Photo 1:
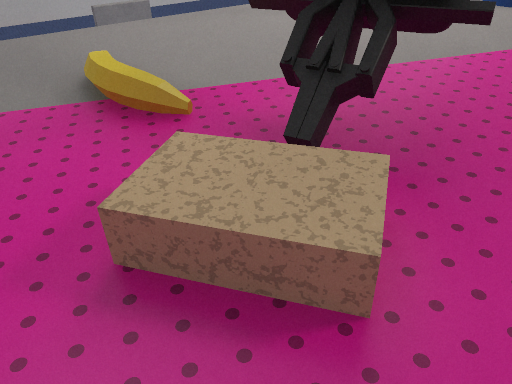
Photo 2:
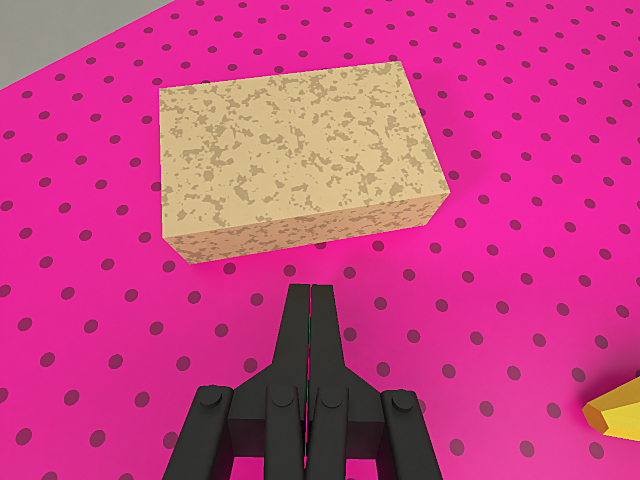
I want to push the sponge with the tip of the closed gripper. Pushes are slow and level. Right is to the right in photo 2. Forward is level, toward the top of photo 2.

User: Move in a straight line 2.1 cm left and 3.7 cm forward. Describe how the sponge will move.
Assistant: It slides, and turns clockwise by about 20° (seen from above).

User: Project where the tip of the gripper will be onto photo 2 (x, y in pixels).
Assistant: [254, 202]

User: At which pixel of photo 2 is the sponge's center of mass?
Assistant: [298, 159]
